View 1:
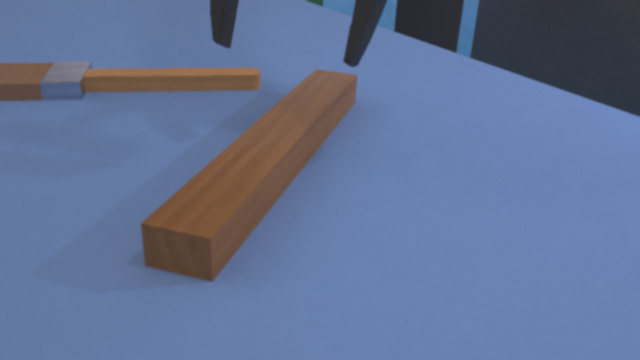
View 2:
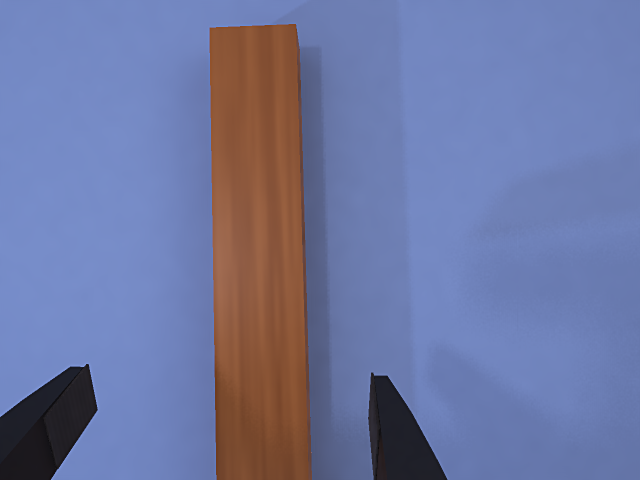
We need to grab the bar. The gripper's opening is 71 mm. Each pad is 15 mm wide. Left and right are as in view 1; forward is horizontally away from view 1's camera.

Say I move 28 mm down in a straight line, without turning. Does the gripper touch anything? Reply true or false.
false
